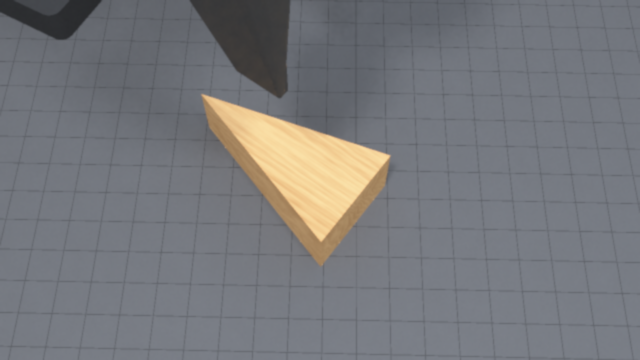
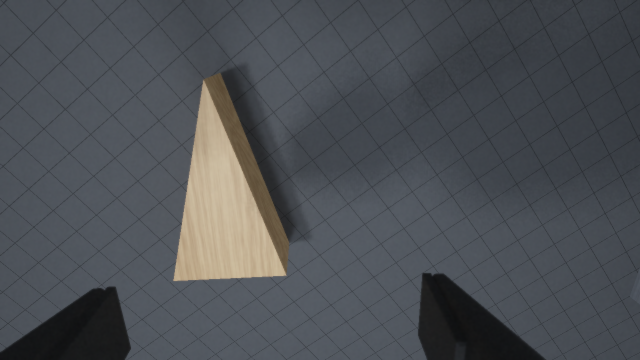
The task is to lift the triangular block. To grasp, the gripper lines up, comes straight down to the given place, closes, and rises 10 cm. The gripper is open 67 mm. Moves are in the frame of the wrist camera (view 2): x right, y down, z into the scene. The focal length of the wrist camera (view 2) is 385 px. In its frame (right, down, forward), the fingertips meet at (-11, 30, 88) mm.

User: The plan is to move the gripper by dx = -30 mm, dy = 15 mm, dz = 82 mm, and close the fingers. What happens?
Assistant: A finger catches its edge, and pushes it aside.

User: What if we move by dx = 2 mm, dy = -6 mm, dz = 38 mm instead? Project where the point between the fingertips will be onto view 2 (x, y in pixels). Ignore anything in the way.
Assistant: (293, 251)

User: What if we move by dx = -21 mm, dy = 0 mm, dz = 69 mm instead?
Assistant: (241, 253)
